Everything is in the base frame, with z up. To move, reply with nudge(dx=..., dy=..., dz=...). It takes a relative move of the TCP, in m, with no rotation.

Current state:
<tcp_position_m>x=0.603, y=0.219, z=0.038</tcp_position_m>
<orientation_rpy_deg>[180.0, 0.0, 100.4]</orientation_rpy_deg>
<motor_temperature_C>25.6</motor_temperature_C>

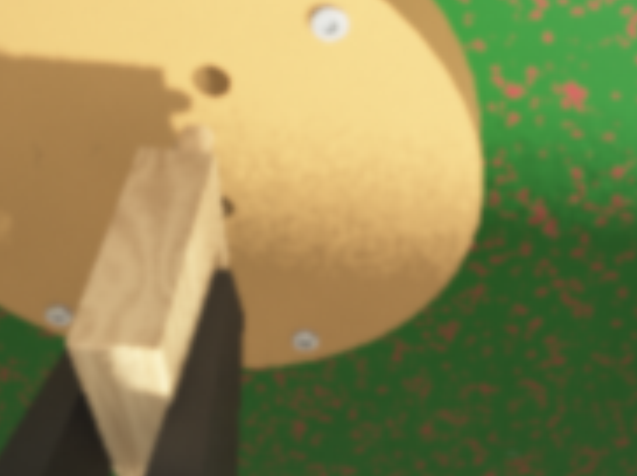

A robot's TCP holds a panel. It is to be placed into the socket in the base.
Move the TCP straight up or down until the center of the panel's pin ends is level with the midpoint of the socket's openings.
nudge(dx=0.000, dy=0.000, dz=-0.006)

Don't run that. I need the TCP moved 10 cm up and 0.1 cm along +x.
nudge(dx=0.001, dy=0.000, dz=0.100)
